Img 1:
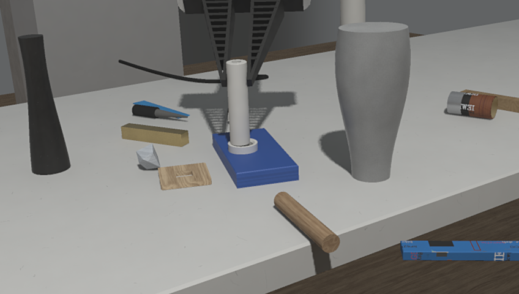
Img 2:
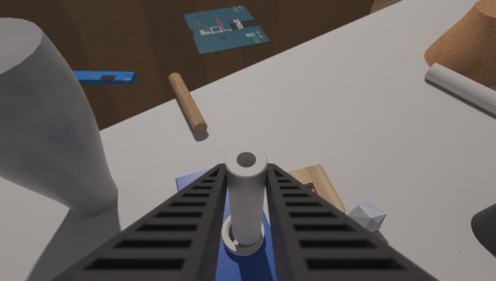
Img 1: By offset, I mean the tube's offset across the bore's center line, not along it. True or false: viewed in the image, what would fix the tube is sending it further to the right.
True
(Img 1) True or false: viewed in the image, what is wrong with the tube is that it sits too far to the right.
False
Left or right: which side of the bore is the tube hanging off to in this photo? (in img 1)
left
